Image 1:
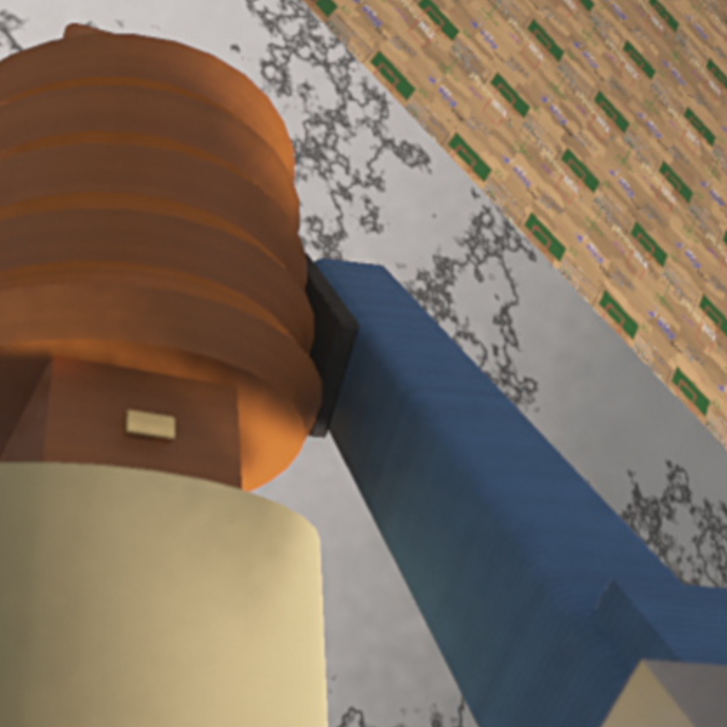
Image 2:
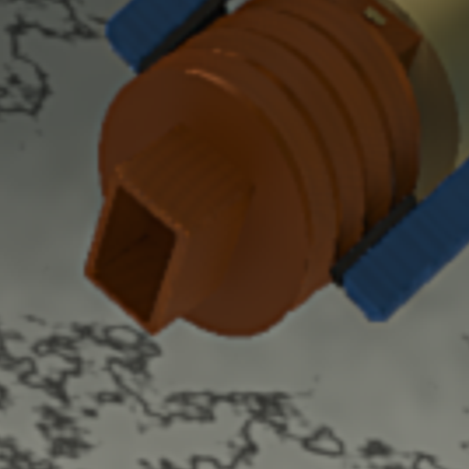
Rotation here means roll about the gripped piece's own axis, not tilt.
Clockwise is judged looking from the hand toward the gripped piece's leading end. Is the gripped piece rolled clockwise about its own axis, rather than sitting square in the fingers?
Yes
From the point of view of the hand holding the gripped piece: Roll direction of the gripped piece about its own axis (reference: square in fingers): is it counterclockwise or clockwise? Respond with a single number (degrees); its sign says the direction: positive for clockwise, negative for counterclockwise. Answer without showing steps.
9
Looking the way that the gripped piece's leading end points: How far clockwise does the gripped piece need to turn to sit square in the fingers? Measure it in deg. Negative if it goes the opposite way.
-9
